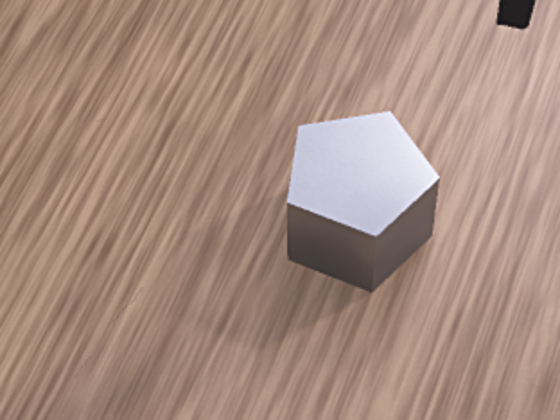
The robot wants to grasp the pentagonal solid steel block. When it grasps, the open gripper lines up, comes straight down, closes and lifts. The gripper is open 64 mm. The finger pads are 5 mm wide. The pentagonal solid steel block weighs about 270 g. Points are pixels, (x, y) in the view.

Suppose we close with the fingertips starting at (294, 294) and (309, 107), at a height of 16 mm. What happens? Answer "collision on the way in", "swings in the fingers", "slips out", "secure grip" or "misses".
secure grip
